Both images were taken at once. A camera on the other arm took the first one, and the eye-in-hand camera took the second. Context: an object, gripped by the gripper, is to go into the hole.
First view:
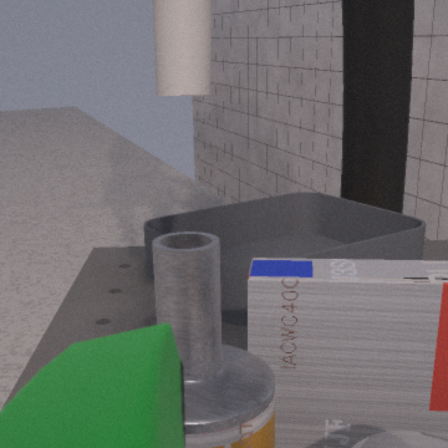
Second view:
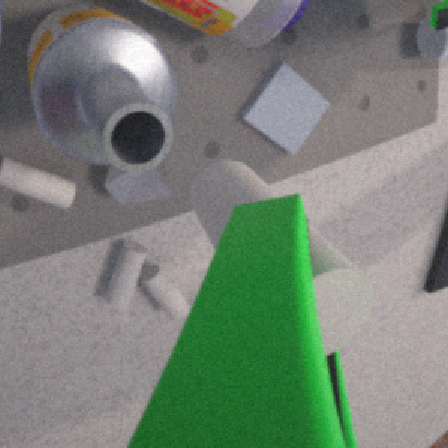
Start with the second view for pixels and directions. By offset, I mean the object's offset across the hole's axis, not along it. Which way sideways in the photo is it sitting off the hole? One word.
right
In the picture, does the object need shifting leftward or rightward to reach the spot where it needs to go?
It needs shifting leftward.
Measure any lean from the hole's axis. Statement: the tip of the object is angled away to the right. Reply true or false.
true
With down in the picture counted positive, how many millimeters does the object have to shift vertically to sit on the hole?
1.6 mm
